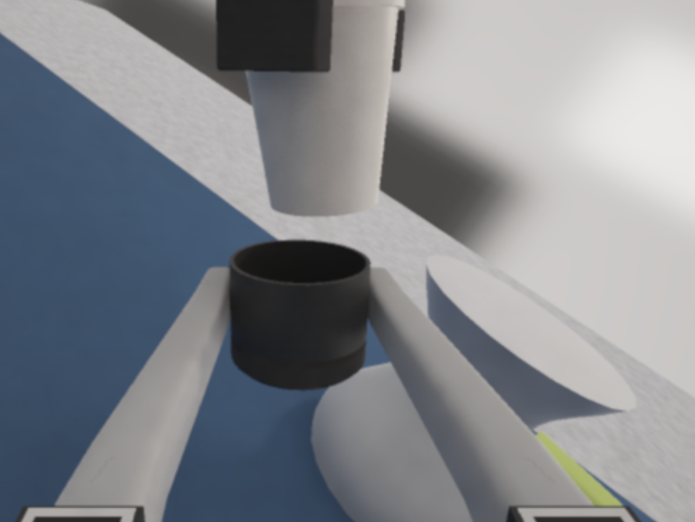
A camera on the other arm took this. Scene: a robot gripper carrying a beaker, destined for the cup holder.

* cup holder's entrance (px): (299, 259)
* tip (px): (323, 202)
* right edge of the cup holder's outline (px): (366, 261)
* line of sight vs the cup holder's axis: 71 deg
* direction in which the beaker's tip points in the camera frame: [0.06, 0.95, 0.30]
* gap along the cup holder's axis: 16 mm
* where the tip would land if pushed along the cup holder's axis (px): (321, 255)
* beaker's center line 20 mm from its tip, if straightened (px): (325, 130)
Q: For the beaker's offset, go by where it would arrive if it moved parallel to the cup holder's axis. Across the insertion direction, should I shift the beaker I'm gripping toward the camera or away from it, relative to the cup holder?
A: I should shift it toward the camera.
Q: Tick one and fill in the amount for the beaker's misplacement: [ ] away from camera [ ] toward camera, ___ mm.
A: Away from camera, 5 mm
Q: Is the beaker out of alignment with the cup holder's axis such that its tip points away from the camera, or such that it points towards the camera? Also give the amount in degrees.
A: 2 deg away
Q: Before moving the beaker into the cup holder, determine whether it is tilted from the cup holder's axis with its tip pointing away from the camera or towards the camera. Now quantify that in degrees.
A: 2 deg away
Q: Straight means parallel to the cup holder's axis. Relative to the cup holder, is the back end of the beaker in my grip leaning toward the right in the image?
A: No
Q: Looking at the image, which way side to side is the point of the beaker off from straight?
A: Right
